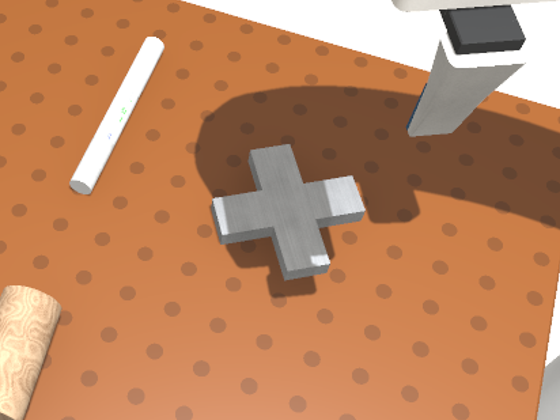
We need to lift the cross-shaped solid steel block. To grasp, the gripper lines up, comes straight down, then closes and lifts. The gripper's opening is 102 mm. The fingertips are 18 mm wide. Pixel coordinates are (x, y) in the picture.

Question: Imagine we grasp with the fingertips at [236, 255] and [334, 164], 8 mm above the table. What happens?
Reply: It's held firmly, and lifts cleanly.
